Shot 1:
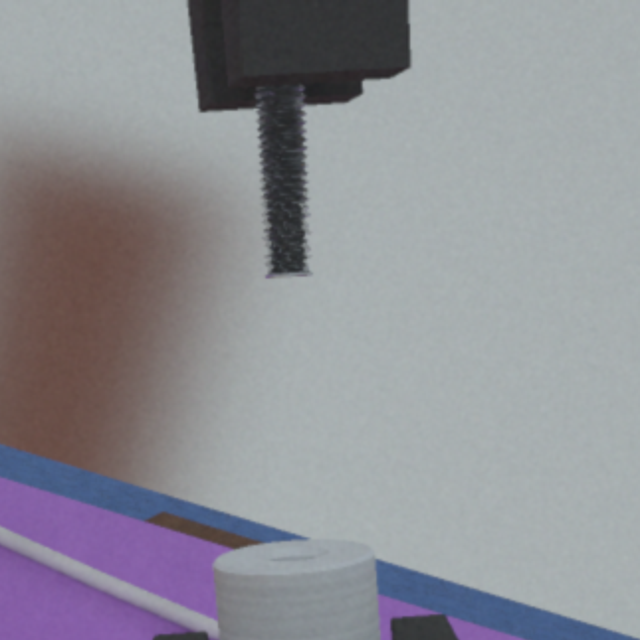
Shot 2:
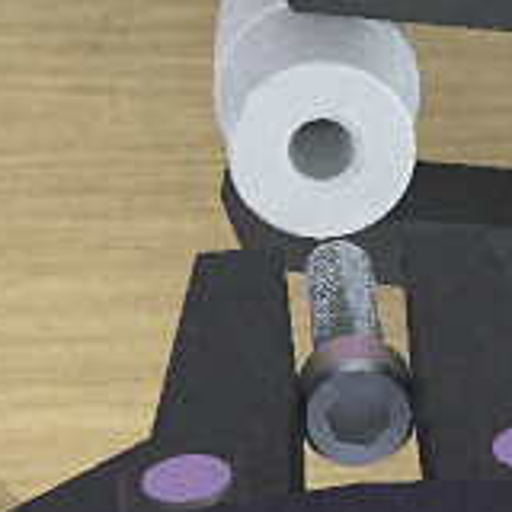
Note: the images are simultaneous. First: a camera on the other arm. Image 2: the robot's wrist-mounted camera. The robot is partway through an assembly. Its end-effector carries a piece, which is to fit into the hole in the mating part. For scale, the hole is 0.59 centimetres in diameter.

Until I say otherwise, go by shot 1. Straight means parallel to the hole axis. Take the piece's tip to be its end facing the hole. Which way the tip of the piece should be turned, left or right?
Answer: It should be turned to the right.

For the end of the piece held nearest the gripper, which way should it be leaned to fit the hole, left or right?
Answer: left

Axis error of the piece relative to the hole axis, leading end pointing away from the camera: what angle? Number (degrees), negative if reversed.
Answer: 1
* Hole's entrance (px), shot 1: (293, 554)
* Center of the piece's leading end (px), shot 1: (288, 277)
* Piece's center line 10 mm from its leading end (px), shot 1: (283, 172)
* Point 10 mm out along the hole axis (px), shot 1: (285, 457)
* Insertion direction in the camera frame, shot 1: [0.08, 0.98, 0.17]
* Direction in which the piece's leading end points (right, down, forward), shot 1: [0.06, 0.98, 0.18]
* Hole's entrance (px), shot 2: (321, 153)
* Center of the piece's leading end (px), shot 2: (338, 269)
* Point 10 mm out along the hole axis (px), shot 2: (325, 197)
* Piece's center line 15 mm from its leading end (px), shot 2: (350, 356)
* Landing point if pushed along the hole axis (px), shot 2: (326, 135)
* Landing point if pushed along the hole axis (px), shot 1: (309, 553)
